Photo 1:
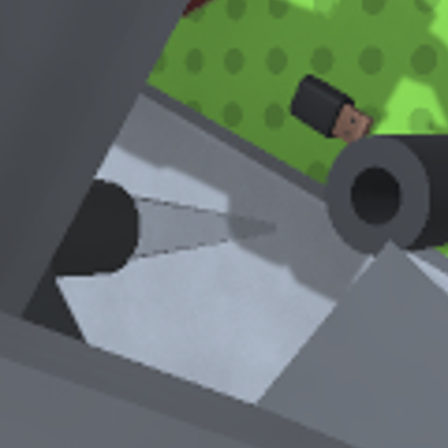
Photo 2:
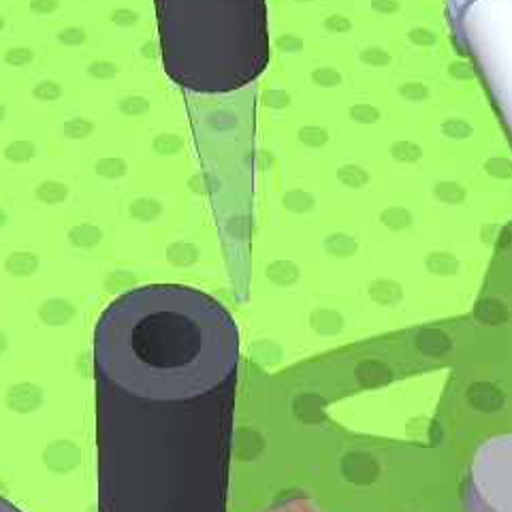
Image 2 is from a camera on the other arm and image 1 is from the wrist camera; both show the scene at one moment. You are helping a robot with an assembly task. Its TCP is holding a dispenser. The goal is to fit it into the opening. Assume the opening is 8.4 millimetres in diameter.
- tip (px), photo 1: (271, 227)
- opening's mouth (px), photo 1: (375, 196)
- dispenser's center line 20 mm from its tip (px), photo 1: (181, 227)
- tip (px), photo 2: (242, 298)
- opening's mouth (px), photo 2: (166, 339)
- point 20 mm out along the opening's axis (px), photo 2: (169, 223)
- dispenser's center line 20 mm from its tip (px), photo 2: (227, 164)
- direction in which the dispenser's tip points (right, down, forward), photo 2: [0.12, 0.77, 0.63]
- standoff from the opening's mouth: 13.2 mm
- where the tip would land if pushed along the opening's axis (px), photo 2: (236, 372)
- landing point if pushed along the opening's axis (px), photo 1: (326, 221)
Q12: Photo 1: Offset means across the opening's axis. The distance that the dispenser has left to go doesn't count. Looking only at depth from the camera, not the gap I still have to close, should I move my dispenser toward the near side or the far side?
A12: Toward the near side.
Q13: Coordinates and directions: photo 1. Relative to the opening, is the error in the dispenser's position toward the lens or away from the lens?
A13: Away from the lens
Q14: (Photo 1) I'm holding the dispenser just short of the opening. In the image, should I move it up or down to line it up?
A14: up
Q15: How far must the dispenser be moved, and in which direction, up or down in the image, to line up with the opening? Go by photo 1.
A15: 2.8 mm up
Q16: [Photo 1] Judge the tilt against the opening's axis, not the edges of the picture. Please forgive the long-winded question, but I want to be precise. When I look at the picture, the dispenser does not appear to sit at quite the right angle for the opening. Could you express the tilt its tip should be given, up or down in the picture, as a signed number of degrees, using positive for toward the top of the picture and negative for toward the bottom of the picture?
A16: +3.9°
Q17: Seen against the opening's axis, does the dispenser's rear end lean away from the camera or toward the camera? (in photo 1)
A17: toward
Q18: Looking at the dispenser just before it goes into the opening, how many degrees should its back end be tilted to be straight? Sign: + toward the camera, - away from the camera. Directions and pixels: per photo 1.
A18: -6.3°
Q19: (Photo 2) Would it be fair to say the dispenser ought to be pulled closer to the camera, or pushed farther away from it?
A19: pushed
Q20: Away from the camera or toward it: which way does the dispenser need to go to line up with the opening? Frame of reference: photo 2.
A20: away
